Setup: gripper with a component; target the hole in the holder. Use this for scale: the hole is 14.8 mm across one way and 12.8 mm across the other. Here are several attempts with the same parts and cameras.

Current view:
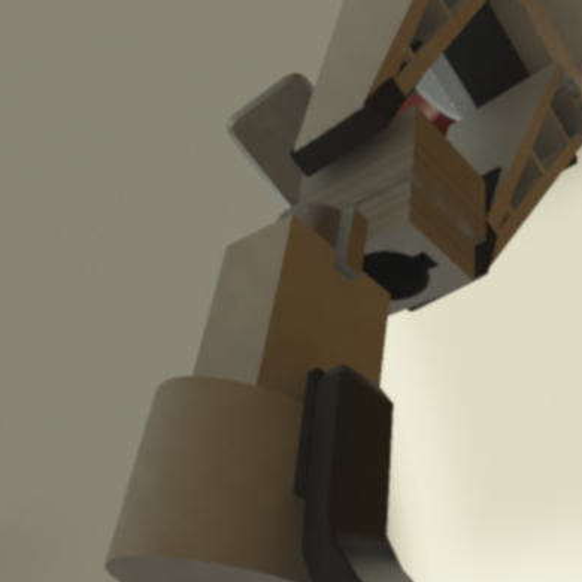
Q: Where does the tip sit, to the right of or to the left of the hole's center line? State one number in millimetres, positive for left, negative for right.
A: 11.3
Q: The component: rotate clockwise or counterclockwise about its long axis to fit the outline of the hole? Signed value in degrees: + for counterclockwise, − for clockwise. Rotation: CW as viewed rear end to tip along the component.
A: 0
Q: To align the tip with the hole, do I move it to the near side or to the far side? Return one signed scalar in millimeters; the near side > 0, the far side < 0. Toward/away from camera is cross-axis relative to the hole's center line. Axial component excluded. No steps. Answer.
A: -12.4
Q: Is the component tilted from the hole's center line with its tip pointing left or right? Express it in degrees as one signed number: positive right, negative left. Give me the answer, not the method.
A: 3
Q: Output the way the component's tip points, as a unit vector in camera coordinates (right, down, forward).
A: [0.04, -0.85, 0.53]
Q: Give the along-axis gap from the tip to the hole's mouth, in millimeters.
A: 2.2

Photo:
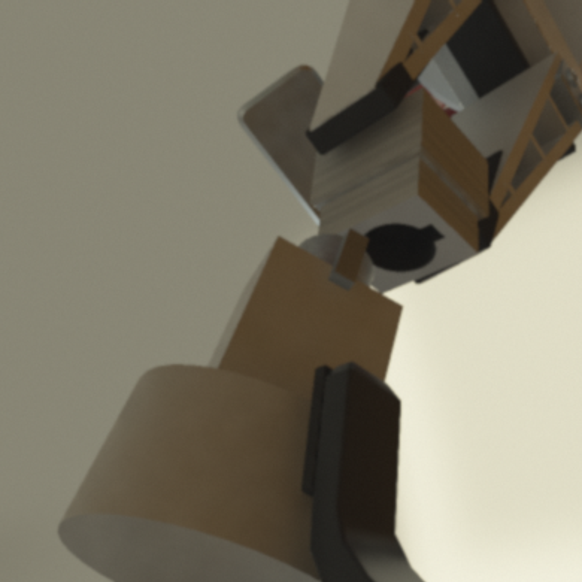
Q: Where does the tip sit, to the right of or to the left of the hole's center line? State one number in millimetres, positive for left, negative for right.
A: 10.0
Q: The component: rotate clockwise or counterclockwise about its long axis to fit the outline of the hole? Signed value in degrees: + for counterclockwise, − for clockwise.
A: -23
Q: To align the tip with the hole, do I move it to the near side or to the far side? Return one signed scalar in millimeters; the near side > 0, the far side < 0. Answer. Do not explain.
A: -10.4
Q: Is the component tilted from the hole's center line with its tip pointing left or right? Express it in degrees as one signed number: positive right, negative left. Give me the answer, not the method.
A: 8
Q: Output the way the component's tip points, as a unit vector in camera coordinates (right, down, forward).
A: [0.10, -0.71, 0.69]
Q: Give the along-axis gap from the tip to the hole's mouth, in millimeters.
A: 12.9
